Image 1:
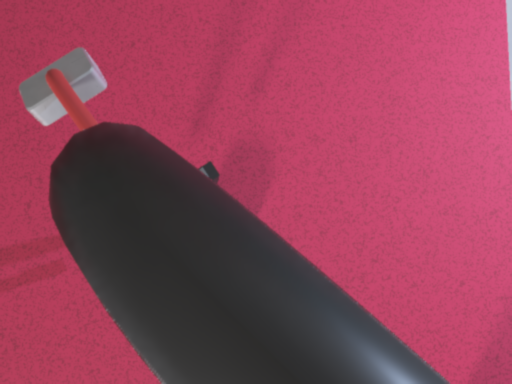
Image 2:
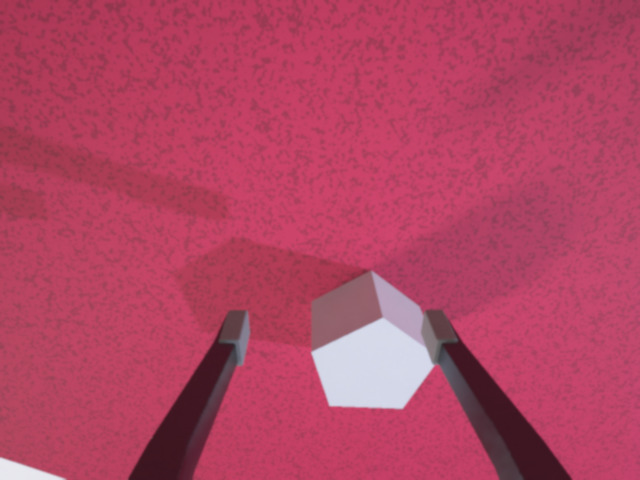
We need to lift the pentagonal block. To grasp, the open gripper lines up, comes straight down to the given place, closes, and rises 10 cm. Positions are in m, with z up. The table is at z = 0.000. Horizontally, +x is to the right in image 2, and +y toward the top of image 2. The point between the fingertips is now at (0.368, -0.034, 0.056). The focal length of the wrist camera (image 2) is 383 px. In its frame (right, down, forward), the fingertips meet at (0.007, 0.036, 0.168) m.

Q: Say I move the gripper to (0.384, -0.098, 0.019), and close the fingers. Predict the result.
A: It's held firmly, and lifts cleanly.

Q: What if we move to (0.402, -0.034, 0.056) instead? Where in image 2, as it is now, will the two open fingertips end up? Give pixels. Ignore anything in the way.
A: (328, 321) and (500, 320)

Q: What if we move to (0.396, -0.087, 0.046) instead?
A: (315, 388) and (458, 387)

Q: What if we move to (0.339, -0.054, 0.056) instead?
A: (190, 357) and (355, 356)
